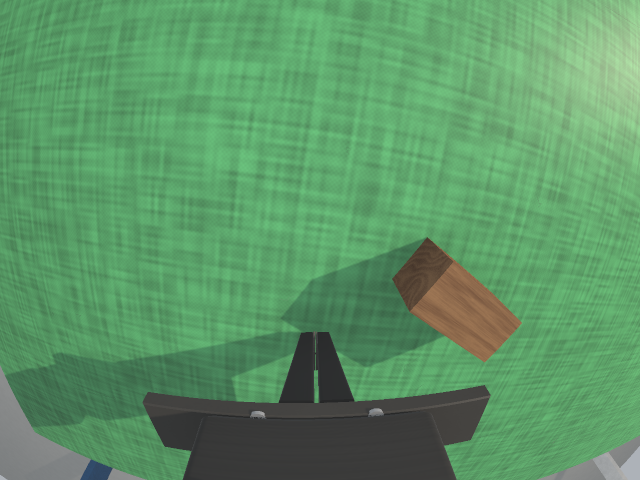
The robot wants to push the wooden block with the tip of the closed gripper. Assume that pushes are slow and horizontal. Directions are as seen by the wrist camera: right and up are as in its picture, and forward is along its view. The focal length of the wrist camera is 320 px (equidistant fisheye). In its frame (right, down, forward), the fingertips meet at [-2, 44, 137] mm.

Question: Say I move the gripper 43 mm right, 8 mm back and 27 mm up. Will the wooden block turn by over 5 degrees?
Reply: Yes.

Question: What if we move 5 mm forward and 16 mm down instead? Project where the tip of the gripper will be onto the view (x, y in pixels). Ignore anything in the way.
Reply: [315, 367]

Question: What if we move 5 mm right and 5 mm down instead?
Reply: [325, 350]
